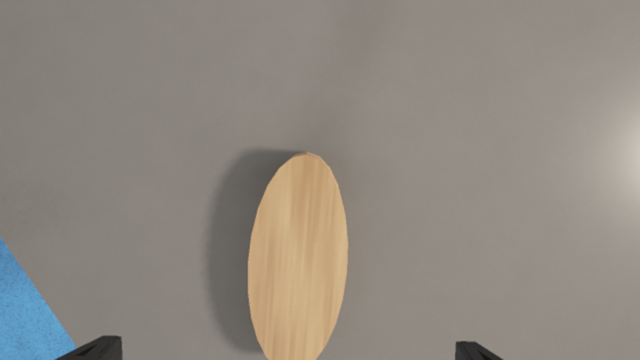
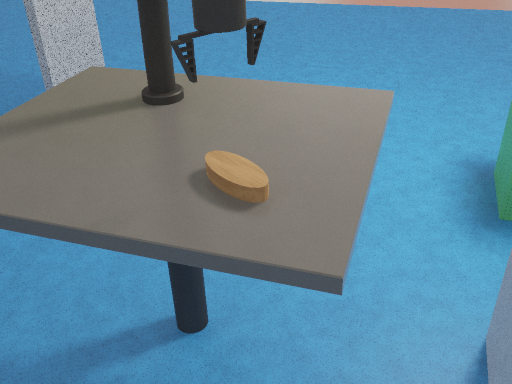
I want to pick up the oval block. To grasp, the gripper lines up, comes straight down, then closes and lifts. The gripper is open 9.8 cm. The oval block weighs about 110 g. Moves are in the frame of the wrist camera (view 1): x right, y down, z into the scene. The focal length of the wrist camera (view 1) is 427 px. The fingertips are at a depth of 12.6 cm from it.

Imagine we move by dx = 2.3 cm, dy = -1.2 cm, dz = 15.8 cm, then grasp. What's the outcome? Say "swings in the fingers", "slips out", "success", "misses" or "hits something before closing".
hits something before closing

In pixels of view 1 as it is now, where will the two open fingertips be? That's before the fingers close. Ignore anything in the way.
(267, 238) and (414, 240)
